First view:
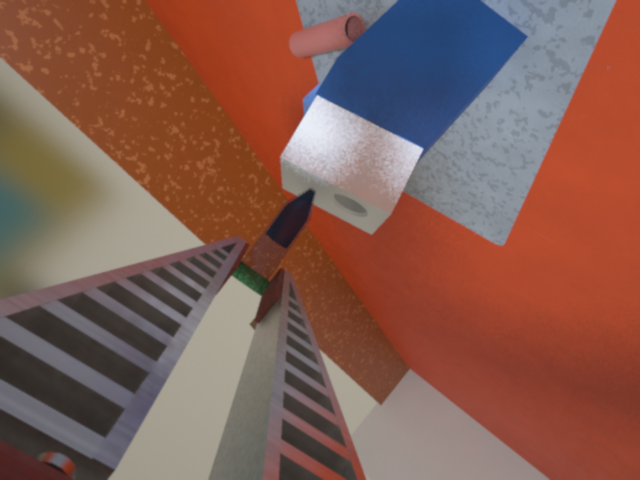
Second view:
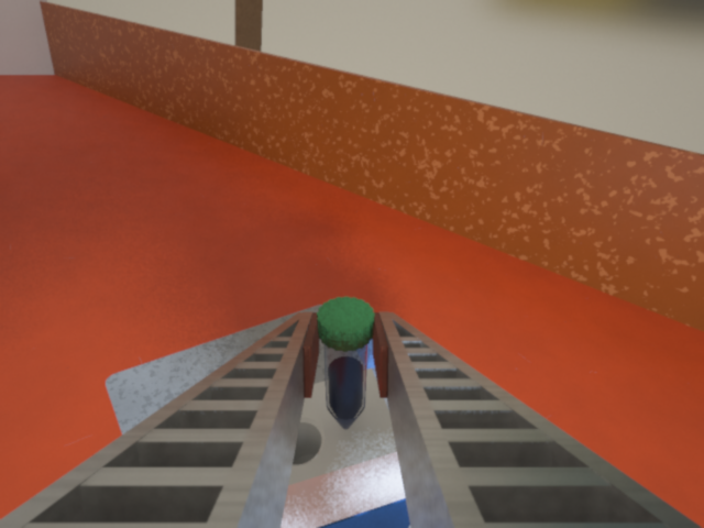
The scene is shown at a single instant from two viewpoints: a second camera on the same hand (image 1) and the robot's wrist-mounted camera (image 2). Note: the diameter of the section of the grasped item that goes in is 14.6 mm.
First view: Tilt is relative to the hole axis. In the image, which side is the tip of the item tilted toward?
Right
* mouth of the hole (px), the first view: (348, 205)
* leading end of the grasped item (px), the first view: (313, 189)
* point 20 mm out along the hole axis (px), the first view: (329, 241)
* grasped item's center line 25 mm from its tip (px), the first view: (283, 231)
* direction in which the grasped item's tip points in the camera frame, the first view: [0.56, -0.80, 0.20]
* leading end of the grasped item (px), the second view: (345, 425)
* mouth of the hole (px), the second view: (298, 440)
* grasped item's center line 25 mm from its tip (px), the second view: (345, 380)
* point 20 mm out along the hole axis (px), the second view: (289, 408)
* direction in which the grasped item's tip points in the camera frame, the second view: [0.00, 0.85, 0.52]
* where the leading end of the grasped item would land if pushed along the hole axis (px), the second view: (346, 427)
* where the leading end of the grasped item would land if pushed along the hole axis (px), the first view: (314, 187)
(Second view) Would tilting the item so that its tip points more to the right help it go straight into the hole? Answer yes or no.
yes
